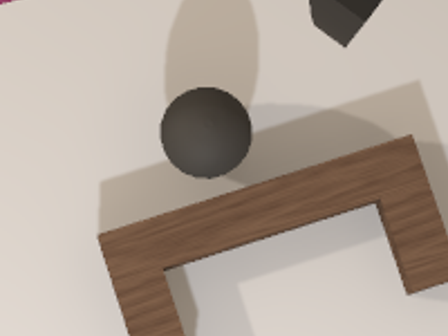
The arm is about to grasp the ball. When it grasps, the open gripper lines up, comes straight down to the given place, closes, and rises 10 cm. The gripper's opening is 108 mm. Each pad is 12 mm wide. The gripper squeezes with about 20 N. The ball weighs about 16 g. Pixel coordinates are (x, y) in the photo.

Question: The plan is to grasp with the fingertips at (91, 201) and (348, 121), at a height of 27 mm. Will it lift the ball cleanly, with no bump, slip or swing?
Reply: No.
